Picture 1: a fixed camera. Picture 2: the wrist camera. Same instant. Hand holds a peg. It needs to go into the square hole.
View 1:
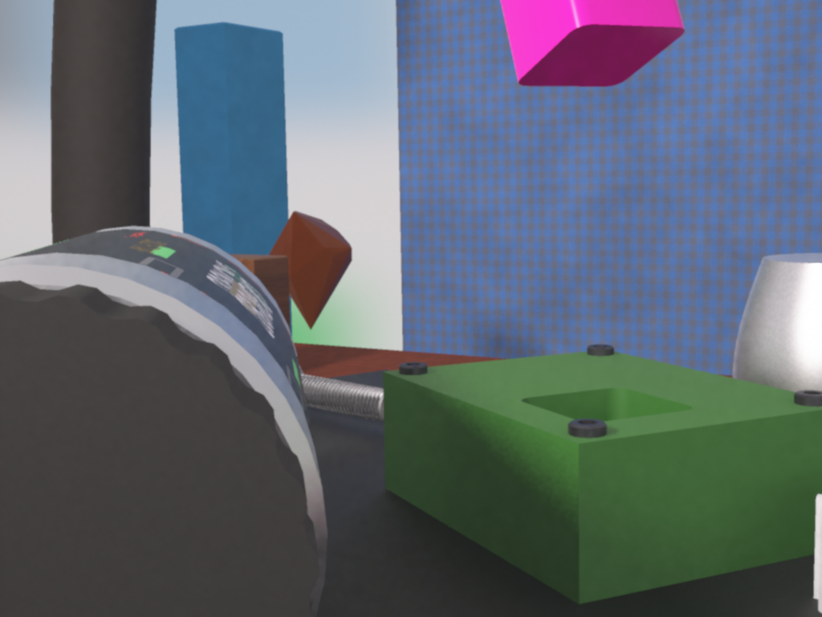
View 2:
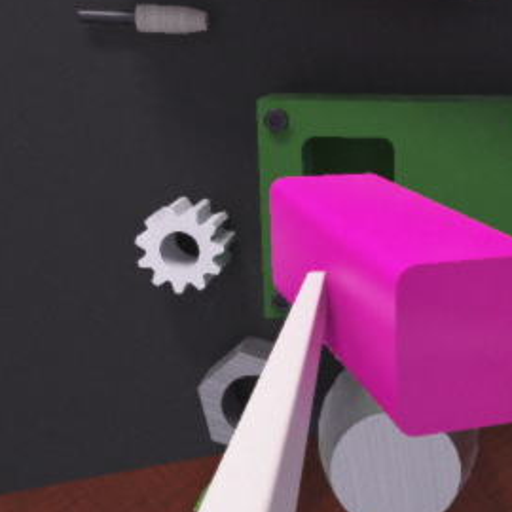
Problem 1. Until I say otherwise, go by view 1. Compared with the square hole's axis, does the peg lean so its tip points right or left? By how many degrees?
Right, 12 degrees

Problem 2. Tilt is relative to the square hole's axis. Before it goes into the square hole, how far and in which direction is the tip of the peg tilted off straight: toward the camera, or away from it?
17° toward the camera

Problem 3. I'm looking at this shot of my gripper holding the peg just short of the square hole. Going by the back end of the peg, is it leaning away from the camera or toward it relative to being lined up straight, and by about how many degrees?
Away from the camera, 17°

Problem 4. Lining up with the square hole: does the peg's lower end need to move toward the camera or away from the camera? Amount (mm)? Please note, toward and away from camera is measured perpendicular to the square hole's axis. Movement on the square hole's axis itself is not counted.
Toward, 1.1 mm

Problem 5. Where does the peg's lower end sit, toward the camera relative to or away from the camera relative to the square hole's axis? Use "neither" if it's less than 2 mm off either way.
neither

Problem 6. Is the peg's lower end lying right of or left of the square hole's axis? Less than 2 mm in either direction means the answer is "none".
none

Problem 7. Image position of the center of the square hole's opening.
(604, 403)

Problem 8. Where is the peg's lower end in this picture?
(599, 57)

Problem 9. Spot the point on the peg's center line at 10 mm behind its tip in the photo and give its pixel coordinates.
(588, 11)

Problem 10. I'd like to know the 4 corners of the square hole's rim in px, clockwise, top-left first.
(514, 399), (620, 386), (700, 408), (587, 423)

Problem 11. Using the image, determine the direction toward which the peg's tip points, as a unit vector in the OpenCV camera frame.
[0.18, 0.96, -0.21]

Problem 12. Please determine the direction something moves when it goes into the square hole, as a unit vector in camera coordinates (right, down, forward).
[0.02, 0.99, 0.12]

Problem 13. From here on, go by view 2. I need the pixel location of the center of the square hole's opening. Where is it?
(348, 182)

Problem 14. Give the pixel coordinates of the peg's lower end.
(329, 233)

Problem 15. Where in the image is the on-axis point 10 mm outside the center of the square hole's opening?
(345, 188)

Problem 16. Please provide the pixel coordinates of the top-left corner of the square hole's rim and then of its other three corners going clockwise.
(301, 136), (394, 137), (394, 228), (303, 227)

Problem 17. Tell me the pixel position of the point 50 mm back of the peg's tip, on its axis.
(403, 288)

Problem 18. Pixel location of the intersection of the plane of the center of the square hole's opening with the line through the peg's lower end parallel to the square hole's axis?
(353, 182)

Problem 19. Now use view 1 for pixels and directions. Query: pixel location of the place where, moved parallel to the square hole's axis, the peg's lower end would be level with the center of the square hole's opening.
(599, 402)

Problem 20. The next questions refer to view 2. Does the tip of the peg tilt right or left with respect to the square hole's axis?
Left

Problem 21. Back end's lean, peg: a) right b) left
a
